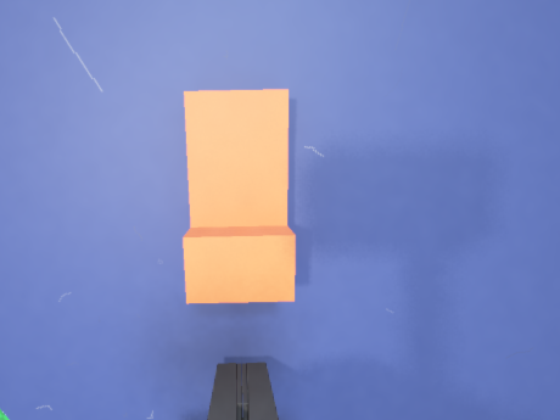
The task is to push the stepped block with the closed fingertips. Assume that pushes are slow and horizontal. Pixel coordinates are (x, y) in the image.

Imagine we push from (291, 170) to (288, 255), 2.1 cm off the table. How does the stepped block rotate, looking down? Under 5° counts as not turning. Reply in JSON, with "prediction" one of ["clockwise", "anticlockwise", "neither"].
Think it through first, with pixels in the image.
In the image, it goes mostly down.
The center of mass is at (238, 211).
The push's line passes right of the center of mass.
Pushing down, right of the center of mass, turns it clockwise.
Answer: {"prediction": "clockwise"}
